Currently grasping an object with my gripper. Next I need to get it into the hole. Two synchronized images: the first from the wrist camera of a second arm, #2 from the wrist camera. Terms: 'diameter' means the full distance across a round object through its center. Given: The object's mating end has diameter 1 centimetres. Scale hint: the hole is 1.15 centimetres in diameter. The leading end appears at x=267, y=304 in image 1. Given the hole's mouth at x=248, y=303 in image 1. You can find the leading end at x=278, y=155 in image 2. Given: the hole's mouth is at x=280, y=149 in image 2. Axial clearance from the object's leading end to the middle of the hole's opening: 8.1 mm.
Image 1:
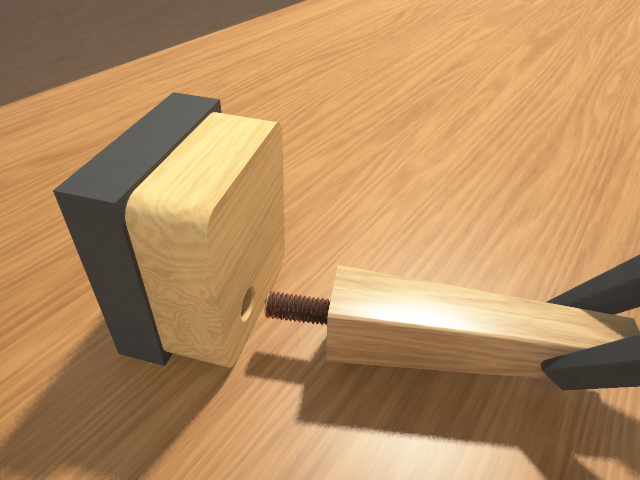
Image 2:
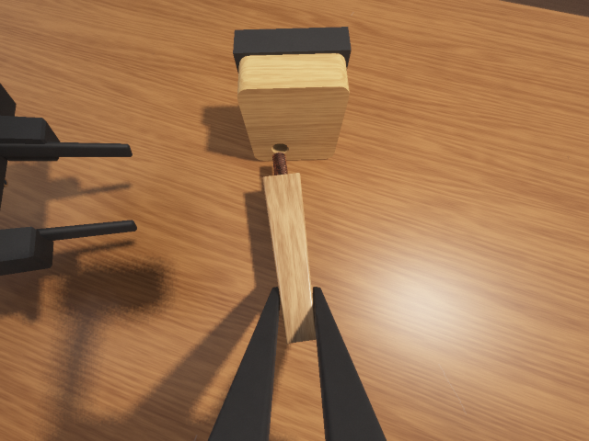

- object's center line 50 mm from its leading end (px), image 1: x=408, y=322
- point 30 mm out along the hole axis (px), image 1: x=327, y=321
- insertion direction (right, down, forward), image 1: [-0.97, -0.19, 0.17]
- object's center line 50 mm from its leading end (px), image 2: x=286, y=219
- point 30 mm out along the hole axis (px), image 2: x=280, y=184
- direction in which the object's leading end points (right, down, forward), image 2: [-0.13, -0.94, 0.33]
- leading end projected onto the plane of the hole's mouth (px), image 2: x=278, y=146
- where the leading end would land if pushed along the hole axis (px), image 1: x=246, y=299
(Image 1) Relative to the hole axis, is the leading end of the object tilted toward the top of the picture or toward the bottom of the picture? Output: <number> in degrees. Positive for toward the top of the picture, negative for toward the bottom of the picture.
-5
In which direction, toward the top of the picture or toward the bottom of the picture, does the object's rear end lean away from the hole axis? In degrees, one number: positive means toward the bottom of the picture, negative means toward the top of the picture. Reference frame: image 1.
-5
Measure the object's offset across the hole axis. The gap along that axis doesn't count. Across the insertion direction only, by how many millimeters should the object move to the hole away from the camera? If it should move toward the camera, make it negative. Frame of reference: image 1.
+3.0 mm
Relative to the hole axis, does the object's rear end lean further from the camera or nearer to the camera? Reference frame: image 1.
further
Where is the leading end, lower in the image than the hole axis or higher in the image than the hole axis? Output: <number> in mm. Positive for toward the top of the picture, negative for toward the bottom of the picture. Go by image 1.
1.3
